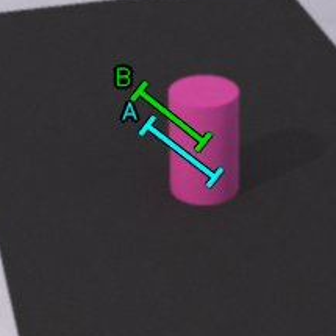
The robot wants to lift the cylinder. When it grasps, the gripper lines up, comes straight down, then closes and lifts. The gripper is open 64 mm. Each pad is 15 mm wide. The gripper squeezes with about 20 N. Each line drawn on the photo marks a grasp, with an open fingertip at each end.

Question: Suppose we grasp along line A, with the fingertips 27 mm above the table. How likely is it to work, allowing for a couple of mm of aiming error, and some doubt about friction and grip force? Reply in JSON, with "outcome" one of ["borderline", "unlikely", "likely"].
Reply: {"outcome": "unlikely"}
